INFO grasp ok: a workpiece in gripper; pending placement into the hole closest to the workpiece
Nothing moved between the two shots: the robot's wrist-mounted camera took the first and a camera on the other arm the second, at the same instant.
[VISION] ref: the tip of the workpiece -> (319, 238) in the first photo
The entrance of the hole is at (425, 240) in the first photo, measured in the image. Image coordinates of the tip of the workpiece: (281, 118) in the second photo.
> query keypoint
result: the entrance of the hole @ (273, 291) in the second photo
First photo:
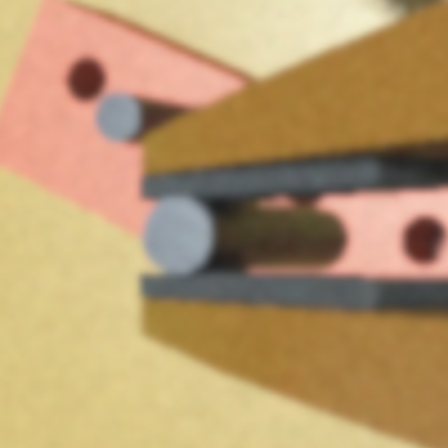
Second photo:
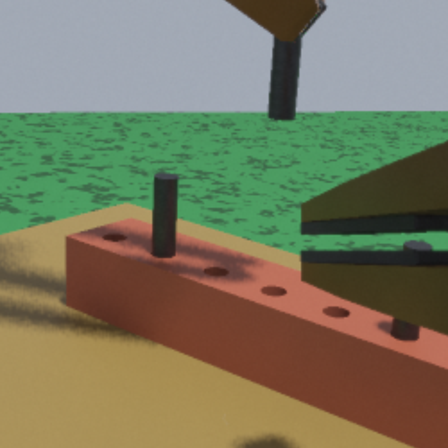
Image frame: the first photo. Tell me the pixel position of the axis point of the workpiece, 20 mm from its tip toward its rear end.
(238, 236)
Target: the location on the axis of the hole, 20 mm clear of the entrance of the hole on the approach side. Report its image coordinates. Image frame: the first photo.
(373, 239)
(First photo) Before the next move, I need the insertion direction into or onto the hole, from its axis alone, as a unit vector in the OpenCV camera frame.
[0.43, 0.00, 0.90]
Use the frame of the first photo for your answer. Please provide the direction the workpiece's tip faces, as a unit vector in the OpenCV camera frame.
[0.43, 0.00, 0.90]
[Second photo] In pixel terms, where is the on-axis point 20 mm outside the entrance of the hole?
(280, 211)
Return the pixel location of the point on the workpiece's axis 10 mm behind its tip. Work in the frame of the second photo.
(285, 72)
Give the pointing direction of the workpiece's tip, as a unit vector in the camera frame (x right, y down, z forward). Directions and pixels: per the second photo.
[-0.10, 0.94, 0.33]
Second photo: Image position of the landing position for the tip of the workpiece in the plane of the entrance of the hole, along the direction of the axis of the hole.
(266, 289)
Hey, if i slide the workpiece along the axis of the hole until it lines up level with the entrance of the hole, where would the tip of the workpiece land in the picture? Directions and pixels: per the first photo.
(438, 241)
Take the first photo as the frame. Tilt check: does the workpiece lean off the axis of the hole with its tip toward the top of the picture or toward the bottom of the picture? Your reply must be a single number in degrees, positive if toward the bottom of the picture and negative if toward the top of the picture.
0.0
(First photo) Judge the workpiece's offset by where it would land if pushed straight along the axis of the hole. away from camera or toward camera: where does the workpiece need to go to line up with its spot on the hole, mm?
away from camera, 1.8 mm
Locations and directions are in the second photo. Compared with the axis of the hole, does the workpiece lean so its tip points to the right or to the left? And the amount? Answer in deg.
0.0°
